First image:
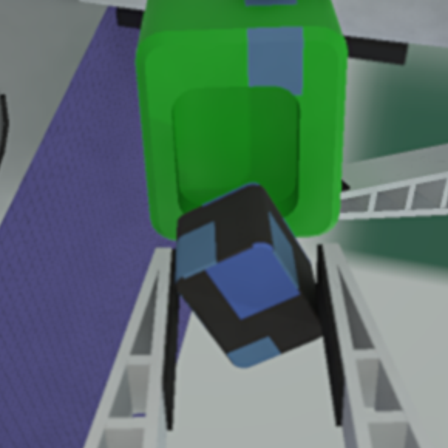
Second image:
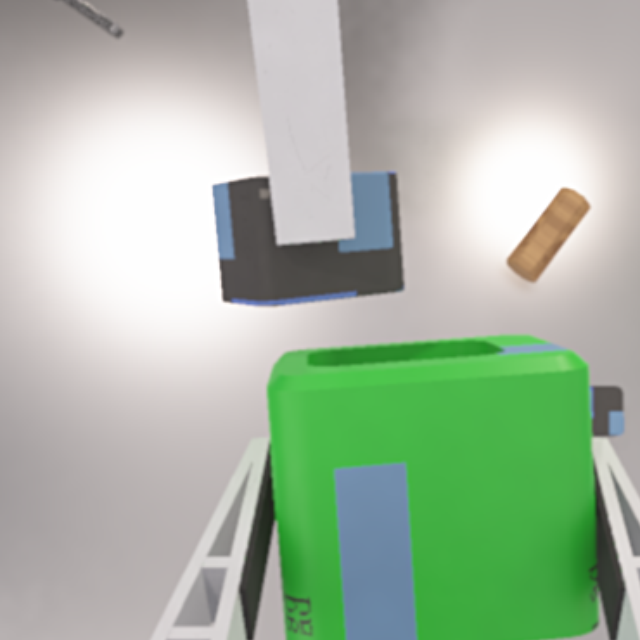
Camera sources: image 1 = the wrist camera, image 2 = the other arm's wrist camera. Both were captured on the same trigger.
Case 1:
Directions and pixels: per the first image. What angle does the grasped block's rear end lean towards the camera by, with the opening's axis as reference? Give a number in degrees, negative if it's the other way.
-1

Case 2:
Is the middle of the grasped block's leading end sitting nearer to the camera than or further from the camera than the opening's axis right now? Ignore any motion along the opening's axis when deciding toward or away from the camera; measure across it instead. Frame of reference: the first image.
Further

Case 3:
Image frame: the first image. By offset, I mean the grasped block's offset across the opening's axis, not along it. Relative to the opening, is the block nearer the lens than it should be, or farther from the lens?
Farther

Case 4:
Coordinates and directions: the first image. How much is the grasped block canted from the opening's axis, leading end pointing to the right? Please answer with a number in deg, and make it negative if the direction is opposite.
-2

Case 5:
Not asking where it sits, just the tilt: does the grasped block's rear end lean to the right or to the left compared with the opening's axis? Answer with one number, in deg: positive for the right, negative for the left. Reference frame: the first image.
2

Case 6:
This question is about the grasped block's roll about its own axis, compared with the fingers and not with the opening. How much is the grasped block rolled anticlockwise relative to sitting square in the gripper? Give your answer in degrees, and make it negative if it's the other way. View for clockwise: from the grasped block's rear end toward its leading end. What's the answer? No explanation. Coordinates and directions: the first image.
27

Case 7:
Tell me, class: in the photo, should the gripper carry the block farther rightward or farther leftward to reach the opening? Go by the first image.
It should carry it farther leftward.

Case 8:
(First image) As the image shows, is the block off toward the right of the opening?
Yes

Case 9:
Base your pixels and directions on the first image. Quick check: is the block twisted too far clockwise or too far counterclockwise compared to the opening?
counterclockwise

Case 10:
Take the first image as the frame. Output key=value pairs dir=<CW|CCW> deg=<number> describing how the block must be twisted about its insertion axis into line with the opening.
dir=CW deg=27
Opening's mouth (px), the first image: (236, 157)
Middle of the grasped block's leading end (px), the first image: (245, 244)
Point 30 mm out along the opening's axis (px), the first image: (240, 243)
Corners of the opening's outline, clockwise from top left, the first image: (169, 88), (300, 84), (298, 220), (179, 223)
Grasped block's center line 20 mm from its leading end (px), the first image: (251, 309)
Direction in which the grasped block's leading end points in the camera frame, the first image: [-0.03, -0.52, 0.85]
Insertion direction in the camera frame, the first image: [0.00, -0.52, 0.86]
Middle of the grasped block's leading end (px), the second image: (313, 297)
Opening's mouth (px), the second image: (402, 352)
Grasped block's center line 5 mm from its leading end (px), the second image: (310, 267)
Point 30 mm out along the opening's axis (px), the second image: (391, 179)
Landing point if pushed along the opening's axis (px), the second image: (317, 359)
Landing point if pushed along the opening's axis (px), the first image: (244, 214)
